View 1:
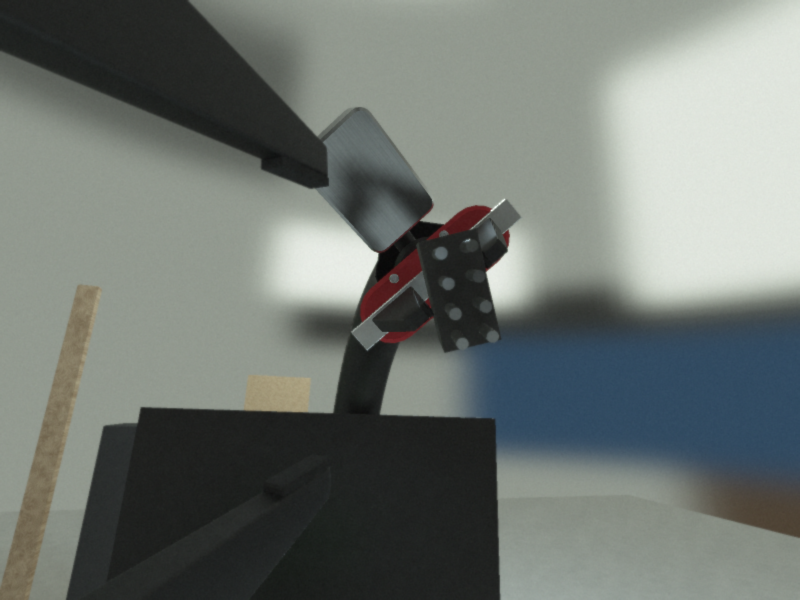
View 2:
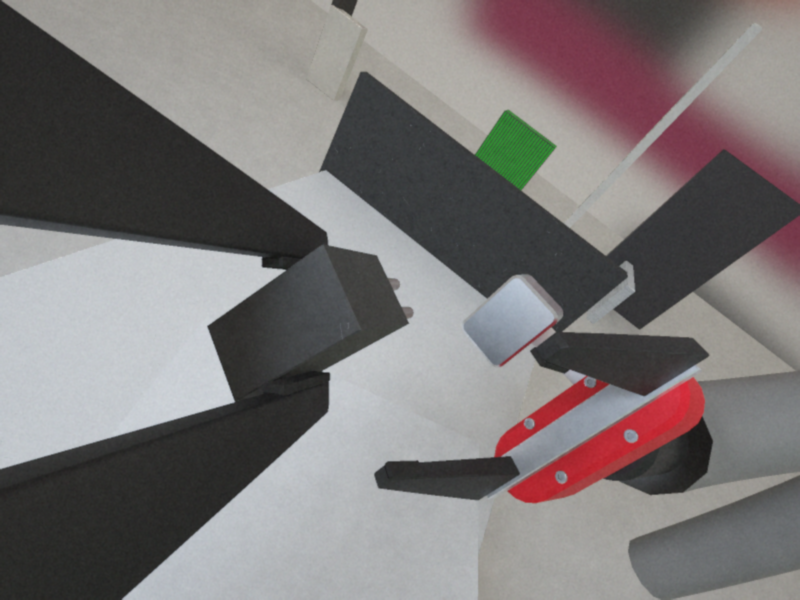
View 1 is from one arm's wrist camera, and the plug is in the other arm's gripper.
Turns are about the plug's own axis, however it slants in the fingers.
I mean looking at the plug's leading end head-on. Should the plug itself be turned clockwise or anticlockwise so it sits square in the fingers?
anticlockwise
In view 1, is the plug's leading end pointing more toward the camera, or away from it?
toward
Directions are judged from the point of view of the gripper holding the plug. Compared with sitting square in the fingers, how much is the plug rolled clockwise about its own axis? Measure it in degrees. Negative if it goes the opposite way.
-27
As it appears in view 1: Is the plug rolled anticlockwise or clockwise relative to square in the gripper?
clockwise
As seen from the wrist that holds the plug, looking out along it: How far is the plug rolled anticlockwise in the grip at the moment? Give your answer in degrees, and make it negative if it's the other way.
27
